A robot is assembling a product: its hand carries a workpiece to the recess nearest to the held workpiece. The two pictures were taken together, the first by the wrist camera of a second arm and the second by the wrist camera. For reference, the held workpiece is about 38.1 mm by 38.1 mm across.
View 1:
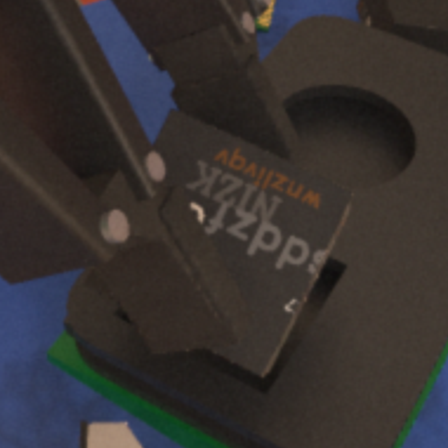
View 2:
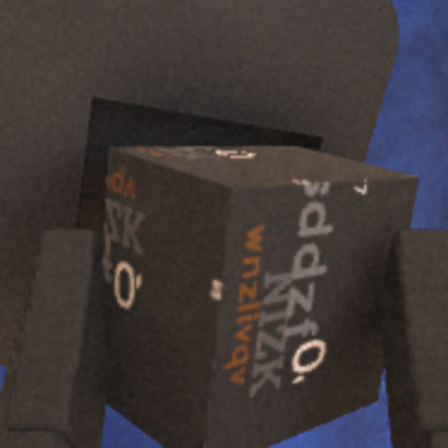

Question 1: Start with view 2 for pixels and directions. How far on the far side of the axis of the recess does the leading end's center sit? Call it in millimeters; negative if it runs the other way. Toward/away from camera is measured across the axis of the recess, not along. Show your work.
View 2: leading end at [201, 262], recess at [191, 225]
View 1: leading end at [231, 252], recess at [233, 289]
Let g be the gap along the axis, d the offset away from view 2's camera, and s the offset to the right in view 2
s ≈ 0.0 mm
In view 2 it looks 6.2 mm out along the axis: 0.42 g + 0.91 d = 6.2
In view 1 it looks 8.0 mm out along the axis: 0.57 g + 0.07 d - 0.82 s = 8.0
Solving: g = 14.0 mm, d = 0.4 mm
Answer: 0.4

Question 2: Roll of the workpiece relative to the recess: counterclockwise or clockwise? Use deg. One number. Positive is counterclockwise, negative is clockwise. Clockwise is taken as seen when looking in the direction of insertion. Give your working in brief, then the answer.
Across its leading end, its midline runs from [190, 367] to [212, 146]
Matched to the recess, that would run from [188, 368] to [215, 146]
So it's rolled about 2° counterclockwise
Answer: 2

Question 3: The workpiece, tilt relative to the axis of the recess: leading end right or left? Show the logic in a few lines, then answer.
Leading end at [201, 262]
20 mm back along its center line: [288, 301]
If it were straight, that would be at [218, 325]
The difference has a component of 74.5 px right
At about 6.98 px/mm, that's 74.5 / 6.98 = 10.7 mm
Its tail end leans asin(10.7 / 20) = 32° that way, so its leading end points left
Answer: Left

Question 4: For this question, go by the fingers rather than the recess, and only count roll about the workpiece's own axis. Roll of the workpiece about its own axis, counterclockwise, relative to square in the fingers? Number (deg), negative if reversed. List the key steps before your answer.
Across its leading end, its midline runs from [190, 367] to [212, 146]
Square in the fingers, that would run from [205, 362] to [196, 148]
So it's rolled about 10° clockwise
Answer: -10
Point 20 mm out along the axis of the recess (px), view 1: [233, 234]
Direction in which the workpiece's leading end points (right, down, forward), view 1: [0.24, -0.04, 0.97]
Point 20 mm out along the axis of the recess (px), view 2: [205, 277]
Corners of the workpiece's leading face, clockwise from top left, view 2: [107, 147], [295, 146], [268, 345], [93, 394]
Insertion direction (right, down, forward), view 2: [-0.20, -0.45, 0.87]
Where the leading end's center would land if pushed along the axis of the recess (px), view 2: [191, 228]
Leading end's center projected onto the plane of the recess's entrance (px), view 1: [230, 288]
